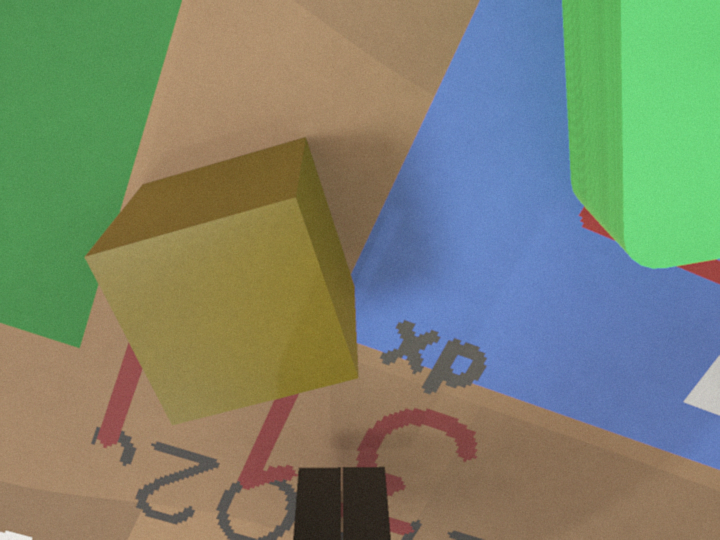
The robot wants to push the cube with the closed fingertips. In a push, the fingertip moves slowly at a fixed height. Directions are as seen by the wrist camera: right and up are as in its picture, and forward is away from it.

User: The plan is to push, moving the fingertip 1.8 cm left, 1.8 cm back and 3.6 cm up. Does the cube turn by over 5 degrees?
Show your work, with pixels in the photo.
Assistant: The push goes from (341, 497) to (203, 276).
In the photo, it goes mostly up.
The center of mass is at (242, 273). Projected to the push's height, it's at (246, 259).
The push's line passes left of the center of mass.
Pushing up, left of the center of mass, turns it clockwise.
Answer: Yes.
